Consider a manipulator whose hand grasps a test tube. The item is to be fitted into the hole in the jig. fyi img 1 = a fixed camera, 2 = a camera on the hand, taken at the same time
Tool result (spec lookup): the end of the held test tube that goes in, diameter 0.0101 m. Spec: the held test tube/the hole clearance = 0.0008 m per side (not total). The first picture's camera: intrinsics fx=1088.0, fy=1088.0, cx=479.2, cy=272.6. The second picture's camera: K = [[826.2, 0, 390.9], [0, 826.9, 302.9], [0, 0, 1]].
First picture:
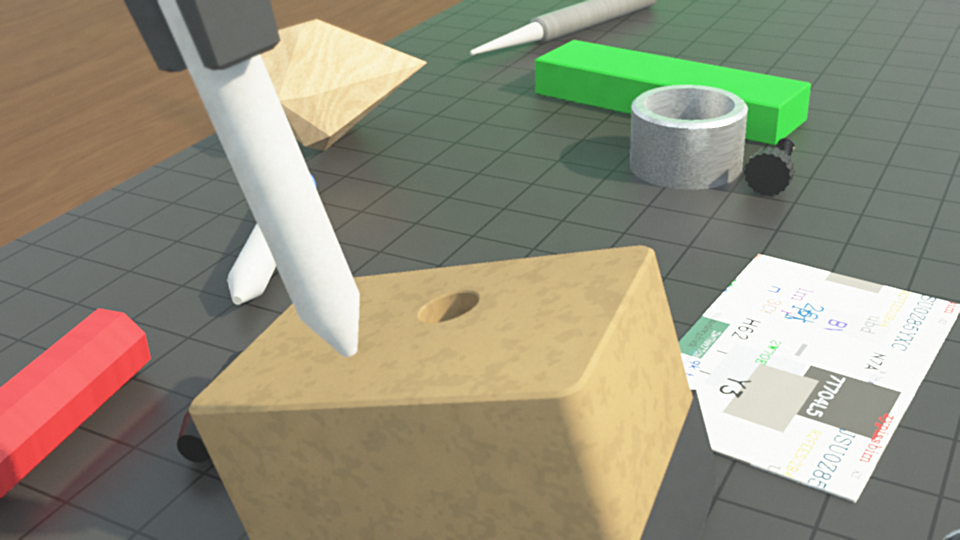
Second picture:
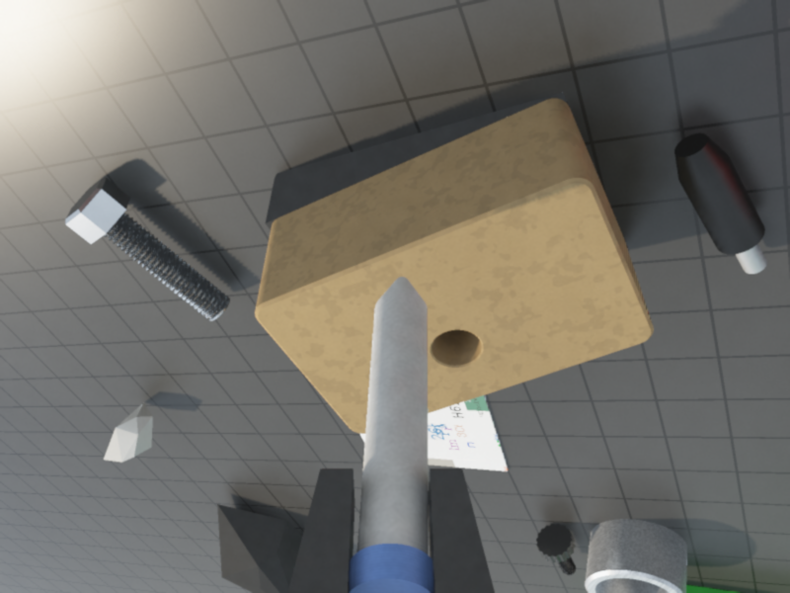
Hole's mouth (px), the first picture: (448, 306)
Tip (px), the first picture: (349, 352)
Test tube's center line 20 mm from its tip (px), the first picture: (303, 246)
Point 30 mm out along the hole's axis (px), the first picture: (397, 159)
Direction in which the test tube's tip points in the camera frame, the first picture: [0.31, 0.86, 0.42]
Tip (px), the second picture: (402, 281)
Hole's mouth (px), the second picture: (456, 349)
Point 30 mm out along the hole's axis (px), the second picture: (464, 453)
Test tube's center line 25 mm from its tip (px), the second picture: (399, 369)
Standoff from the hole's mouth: 9 mm
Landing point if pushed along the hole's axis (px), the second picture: (402, 253)
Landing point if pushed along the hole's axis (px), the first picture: (368, 398)
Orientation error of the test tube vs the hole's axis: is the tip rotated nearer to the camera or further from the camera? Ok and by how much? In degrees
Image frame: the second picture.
2° further
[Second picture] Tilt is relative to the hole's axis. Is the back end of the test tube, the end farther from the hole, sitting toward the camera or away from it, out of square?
Toward the camera
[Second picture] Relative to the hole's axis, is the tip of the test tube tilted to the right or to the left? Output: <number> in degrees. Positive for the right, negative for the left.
+1
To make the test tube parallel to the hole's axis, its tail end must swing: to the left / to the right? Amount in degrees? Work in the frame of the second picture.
1° right
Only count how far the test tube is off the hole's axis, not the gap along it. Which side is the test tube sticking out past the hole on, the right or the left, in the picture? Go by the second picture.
left
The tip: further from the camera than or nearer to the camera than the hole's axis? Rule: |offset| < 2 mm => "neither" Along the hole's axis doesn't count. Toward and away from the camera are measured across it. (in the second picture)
Nearer
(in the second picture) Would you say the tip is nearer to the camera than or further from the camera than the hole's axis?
Nearer
